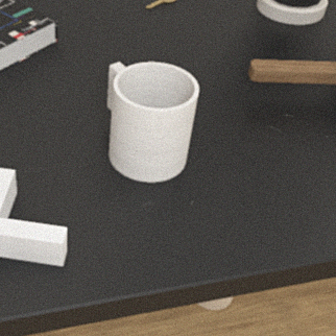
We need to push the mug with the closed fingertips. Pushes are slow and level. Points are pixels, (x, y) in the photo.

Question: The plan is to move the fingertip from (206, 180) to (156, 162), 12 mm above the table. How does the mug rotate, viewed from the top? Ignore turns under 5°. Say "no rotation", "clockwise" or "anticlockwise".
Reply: clockwise
